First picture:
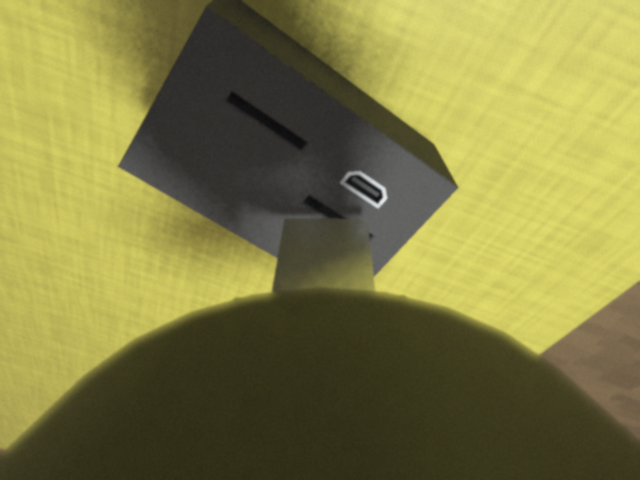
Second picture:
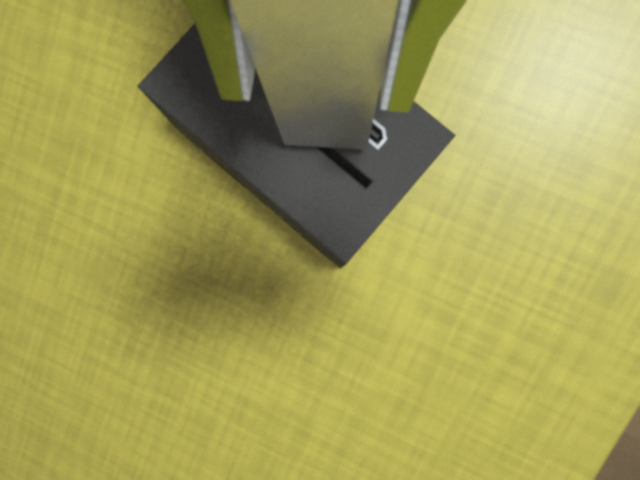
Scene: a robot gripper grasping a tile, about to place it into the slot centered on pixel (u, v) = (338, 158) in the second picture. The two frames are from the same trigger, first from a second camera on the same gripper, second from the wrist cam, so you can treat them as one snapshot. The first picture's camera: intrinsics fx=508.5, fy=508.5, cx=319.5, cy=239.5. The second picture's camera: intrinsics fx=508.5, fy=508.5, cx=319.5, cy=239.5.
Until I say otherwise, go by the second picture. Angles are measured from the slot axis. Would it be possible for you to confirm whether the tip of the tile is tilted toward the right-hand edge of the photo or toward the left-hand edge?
It is tilted toward the right-hand edge.
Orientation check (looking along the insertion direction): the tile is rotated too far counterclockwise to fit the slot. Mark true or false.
True
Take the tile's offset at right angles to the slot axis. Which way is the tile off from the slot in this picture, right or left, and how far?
Left, 4.6 mm
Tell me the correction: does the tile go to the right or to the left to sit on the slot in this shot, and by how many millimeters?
To the right, 4.6 millimeters
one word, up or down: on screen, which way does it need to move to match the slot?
down
